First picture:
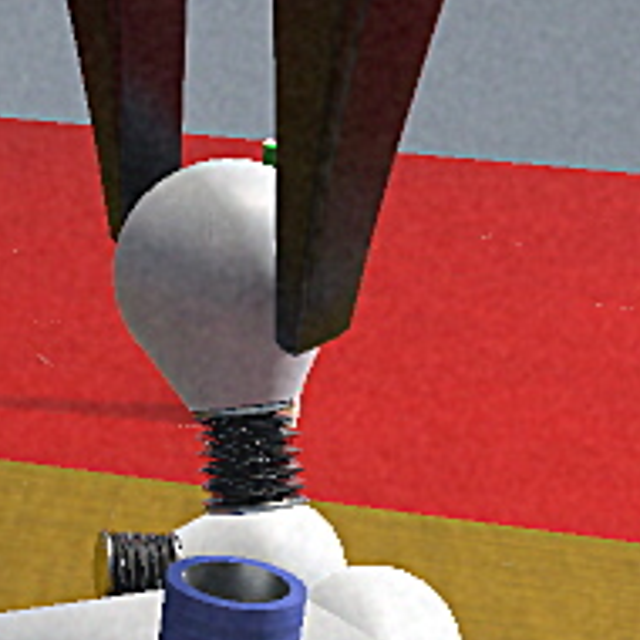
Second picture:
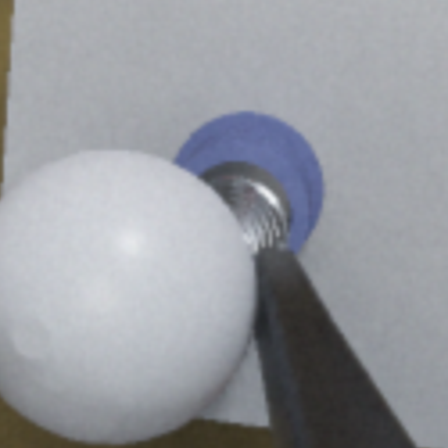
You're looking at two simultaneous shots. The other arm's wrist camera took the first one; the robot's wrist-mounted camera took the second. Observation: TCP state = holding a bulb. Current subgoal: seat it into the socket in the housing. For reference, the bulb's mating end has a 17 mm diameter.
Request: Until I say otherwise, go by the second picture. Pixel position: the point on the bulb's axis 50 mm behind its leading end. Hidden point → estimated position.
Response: (60, 322)
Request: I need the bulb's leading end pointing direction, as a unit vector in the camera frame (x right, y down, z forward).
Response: [0.56, -0.23, 0.80]
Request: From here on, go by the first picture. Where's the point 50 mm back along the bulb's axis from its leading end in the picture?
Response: (217, 201)
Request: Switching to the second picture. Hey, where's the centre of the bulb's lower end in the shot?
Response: (239, 230)
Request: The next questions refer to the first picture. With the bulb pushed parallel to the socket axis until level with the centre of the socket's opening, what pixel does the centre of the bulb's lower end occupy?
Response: (245, 584)
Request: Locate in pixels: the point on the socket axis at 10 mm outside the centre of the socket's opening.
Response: (244, 524)
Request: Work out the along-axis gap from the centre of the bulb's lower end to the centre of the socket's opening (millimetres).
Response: 13.2 mm
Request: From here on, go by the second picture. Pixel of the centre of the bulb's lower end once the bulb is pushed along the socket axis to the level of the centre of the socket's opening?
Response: (246, 211)
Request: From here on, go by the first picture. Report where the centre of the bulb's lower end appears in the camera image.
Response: (256, 508)
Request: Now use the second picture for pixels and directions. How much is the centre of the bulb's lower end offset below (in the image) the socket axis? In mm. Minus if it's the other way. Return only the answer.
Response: -0.7
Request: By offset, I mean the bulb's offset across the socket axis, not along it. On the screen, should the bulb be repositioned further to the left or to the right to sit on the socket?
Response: It should be repositioned further to the left.
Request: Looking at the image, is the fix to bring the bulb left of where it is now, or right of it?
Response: The fix is to bring it left.
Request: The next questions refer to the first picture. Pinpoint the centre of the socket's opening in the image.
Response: (236, 581)
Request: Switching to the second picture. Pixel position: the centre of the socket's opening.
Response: (236, 215)
